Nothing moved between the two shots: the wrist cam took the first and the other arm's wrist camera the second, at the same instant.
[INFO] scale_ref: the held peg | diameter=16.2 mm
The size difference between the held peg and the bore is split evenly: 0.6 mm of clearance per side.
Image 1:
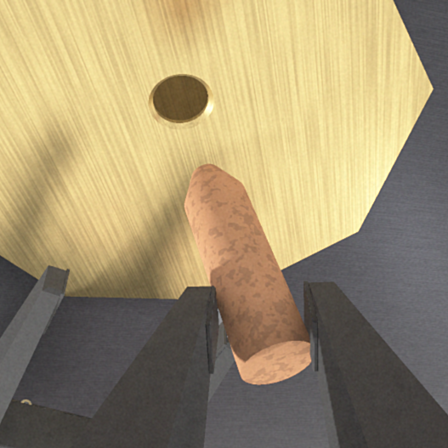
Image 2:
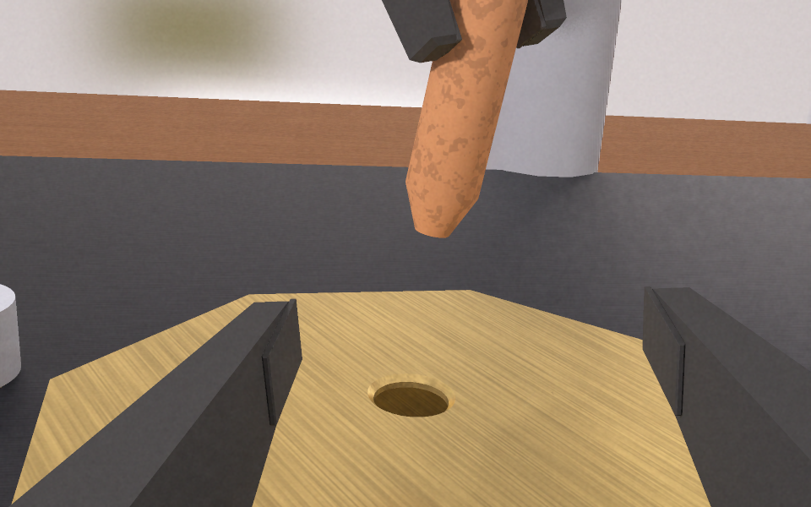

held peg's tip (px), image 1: [205, 175]
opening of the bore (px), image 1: [181, 102]
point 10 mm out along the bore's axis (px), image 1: [184, 122]
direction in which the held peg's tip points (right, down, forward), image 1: [-0.26, -0.74, 0.62]
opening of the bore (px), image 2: [411, 394]
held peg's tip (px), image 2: [432, 231]
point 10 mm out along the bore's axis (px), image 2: [415, 355]
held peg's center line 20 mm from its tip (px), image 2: [452, 143]
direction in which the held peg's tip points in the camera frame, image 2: [-0.21, 0.93, 0.29]
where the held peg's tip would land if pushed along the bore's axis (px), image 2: [418, 385]
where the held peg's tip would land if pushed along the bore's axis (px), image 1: [191, 92]

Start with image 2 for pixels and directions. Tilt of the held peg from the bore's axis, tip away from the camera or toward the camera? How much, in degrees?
2.5° toward

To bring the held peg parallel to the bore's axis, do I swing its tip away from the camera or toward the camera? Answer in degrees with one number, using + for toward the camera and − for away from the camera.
-2.5

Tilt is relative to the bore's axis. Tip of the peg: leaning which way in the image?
Left

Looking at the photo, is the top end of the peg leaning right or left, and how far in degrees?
Right, 8.0°

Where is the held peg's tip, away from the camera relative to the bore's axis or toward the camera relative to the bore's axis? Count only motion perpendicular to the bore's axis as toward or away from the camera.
away

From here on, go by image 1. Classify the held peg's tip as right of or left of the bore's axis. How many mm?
4 mm right

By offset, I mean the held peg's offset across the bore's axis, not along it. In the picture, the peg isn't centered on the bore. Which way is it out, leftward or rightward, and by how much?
Rightward, 4 mm
